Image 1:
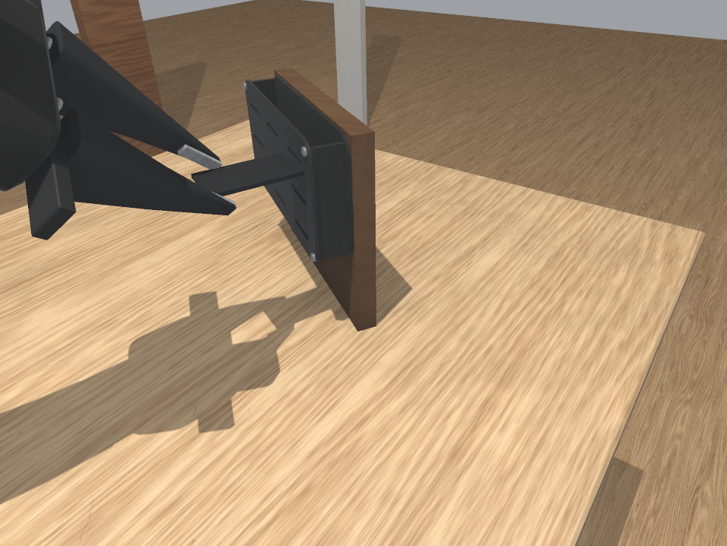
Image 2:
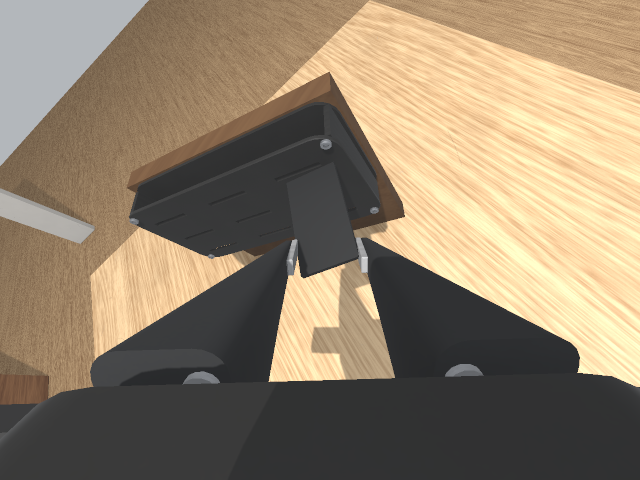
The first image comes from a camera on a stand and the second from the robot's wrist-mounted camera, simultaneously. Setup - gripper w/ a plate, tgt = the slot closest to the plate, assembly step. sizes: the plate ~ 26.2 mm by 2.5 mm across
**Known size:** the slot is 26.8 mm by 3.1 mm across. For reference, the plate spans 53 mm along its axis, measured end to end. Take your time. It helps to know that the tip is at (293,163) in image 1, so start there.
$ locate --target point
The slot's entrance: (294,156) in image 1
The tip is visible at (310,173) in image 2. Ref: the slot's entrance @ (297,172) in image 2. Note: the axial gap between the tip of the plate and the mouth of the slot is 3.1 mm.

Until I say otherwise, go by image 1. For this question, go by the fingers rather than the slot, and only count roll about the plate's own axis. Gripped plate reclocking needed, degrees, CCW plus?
-22°
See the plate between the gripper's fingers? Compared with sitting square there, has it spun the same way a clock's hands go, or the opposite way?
It has spun the opposite way to a clock's hands, by 22°.
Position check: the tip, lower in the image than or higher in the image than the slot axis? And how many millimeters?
4 mm lower
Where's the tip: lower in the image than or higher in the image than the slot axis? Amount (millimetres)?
4 mm lower
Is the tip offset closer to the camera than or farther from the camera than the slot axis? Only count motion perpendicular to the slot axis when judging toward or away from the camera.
closer
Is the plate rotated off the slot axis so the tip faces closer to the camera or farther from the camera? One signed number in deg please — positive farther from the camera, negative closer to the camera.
9
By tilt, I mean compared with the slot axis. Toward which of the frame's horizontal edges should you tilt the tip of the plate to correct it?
Toward the bottom edge
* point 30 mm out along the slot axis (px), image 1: (242,165)
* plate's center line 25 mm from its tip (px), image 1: (251,173)
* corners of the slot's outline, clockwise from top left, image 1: (287,145), (301,162), (302,167), (288,150)
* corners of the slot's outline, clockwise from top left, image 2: (273,178), (318,161), (321,165), (277,181)
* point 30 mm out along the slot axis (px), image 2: (296,223)
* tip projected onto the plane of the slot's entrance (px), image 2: (310,168)
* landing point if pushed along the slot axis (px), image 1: (298,162)
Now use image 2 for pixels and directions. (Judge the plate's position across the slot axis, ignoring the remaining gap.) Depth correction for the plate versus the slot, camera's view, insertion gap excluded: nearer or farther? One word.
farther
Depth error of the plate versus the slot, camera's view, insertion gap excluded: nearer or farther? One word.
nearer
